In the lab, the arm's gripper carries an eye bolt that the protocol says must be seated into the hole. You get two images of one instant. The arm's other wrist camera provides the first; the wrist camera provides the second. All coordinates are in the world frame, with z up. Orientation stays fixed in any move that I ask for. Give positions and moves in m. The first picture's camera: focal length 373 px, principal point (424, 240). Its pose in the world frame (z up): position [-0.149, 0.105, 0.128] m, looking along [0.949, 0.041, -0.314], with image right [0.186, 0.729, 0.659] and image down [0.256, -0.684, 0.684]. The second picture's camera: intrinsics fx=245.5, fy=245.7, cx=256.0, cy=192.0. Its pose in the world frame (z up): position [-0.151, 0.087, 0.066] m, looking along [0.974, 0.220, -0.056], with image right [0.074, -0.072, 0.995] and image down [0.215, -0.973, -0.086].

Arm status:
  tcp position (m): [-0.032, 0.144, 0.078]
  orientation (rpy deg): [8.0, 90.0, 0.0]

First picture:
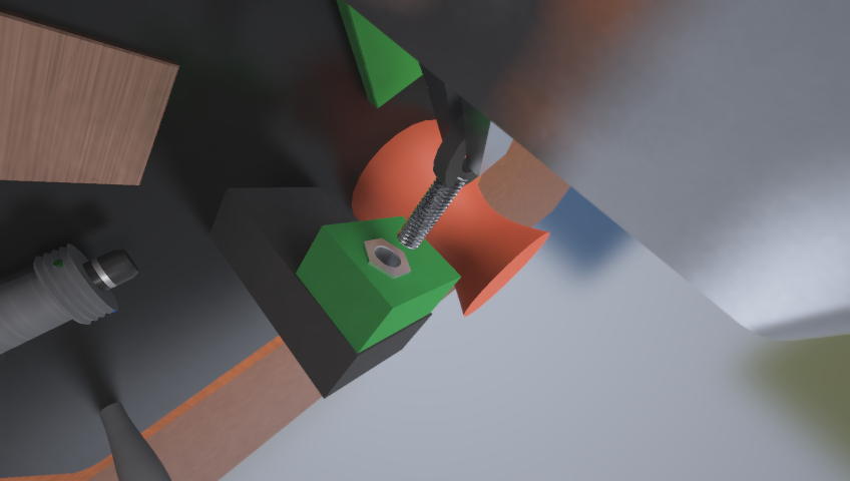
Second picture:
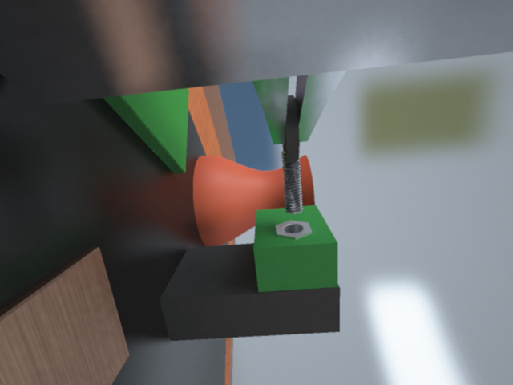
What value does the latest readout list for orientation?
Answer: [8.0, 90.0, 0.0]
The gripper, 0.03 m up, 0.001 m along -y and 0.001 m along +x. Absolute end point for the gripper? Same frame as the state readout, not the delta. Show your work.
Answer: Now at [-0.032, 0.144, 0.078]
Move by [0.001, -0.001, 0.030]
x: -0.032 + 0.001 = -0.031
y: 0.144 - 0.001 = 0.143
z: 0.078 + 0.030 = 0.108
Answer: [-0.031, 0.143, 0.108]
